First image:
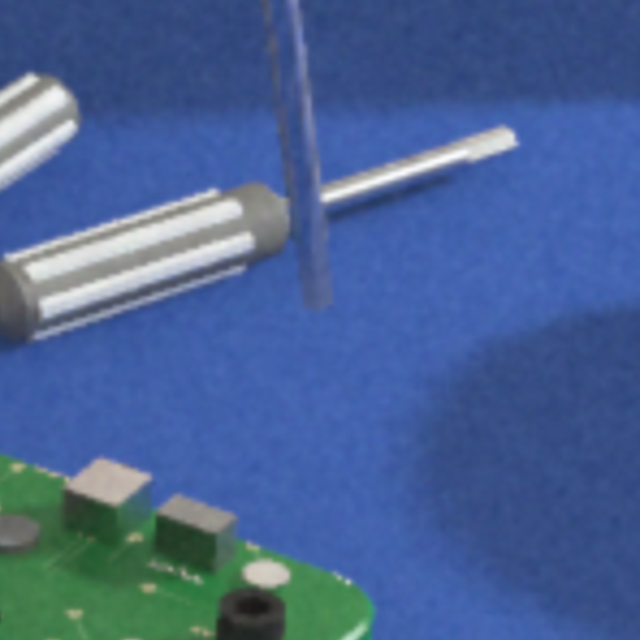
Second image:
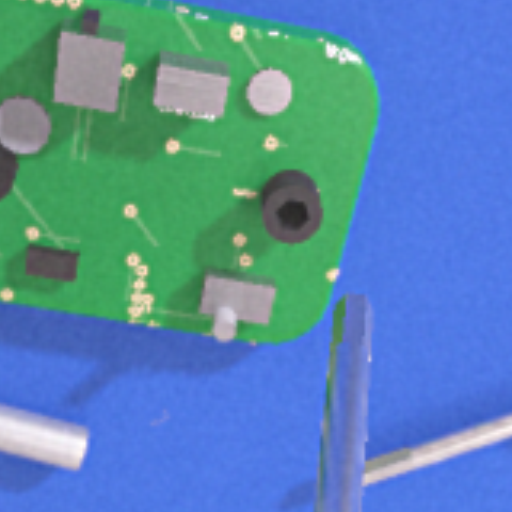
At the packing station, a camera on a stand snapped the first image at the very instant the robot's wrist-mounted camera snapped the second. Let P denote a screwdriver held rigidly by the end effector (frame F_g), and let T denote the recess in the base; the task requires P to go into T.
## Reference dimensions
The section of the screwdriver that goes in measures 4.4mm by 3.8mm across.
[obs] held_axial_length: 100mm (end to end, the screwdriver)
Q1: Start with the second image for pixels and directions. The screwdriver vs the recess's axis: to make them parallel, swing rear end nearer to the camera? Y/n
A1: Yes
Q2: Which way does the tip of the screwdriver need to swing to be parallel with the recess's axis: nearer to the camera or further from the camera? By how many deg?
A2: Further, 4 degrees
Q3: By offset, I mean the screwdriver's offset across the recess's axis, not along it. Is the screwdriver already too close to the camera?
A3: Yes
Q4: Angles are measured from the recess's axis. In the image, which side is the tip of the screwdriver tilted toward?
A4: Right
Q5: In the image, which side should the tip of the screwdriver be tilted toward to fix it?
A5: Left
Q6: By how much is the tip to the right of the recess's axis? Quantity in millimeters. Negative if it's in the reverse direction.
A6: 5.4
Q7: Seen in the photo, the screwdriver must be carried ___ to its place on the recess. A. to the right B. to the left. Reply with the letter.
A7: B
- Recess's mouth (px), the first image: (252, 606)
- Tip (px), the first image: (318, 302)
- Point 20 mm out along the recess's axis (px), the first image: (259, 474)
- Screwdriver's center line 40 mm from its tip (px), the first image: (282, 22)
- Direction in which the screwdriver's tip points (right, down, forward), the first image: [0.11, 0.82, 0.56]
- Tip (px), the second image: (353, 307)
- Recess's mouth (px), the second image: (292, 215)
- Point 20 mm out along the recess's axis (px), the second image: (302, 277)
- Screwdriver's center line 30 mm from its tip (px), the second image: (339, 481)
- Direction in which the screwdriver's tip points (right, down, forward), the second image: [0.12, -0.69, 0.71]
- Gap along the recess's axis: 42.3 mm
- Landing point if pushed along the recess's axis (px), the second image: (323, 167)
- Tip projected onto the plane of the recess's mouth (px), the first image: (299, 586)
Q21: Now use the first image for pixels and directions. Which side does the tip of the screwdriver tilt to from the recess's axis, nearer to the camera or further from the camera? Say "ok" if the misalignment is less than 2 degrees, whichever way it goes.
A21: Further
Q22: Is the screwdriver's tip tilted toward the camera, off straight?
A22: No.
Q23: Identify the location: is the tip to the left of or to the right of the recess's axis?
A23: Right
